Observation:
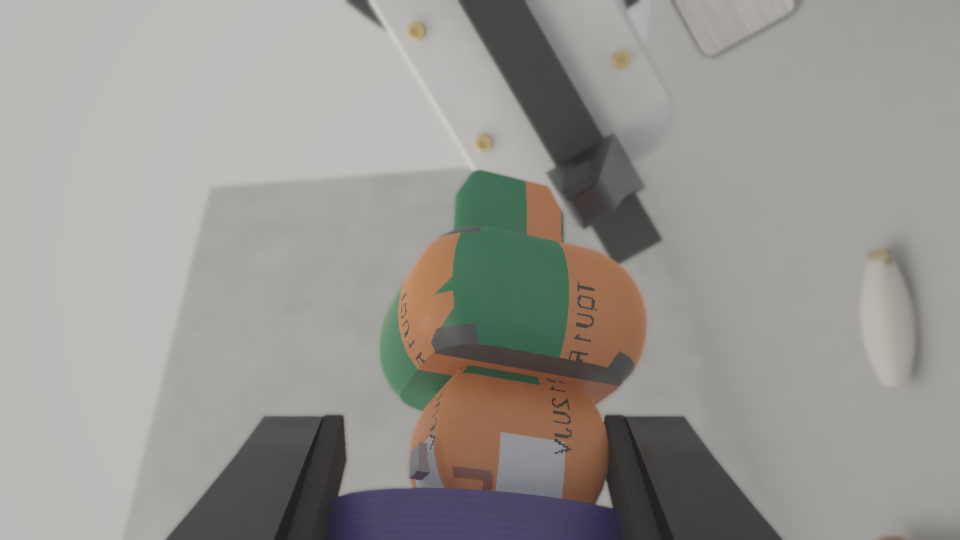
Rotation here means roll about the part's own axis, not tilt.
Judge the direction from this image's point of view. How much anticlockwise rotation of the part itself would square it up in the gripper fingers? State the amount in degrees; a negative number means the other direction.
20
